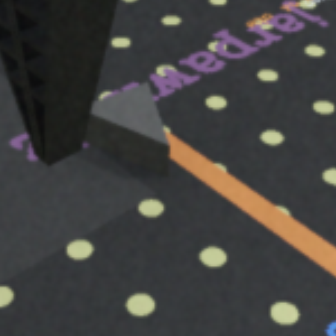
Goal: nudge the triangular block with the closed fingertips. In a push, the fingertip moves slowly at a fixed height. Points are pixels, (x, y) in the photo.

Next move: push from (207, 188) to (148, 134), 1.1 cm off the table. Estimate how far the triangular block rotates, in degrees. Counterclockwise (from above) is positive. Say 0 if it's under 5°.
0
